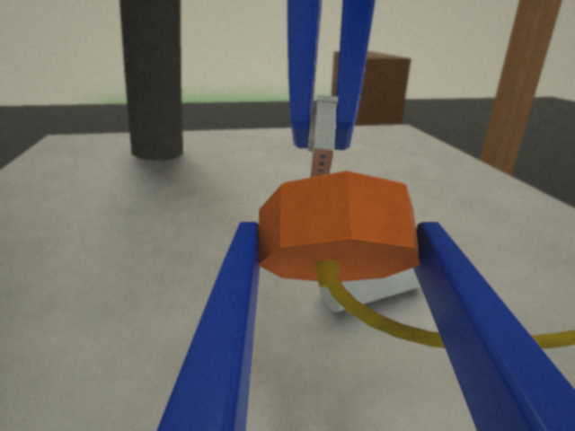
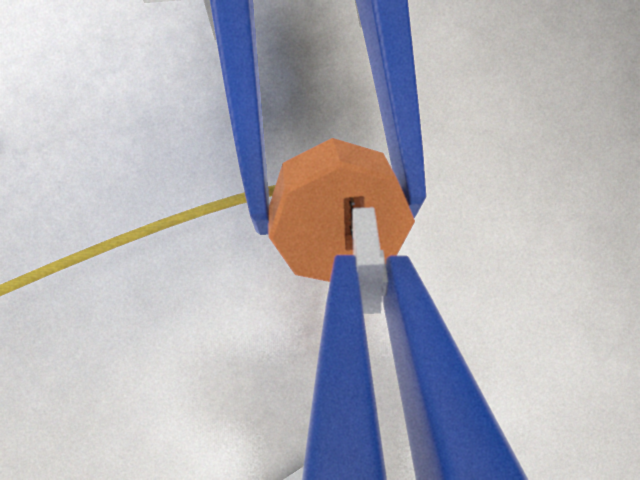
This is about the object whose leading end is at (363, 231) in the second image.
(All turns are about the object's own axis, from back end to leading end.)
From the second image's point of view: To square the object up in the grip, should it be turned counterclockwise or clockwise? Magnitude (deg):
4.7° clockwise
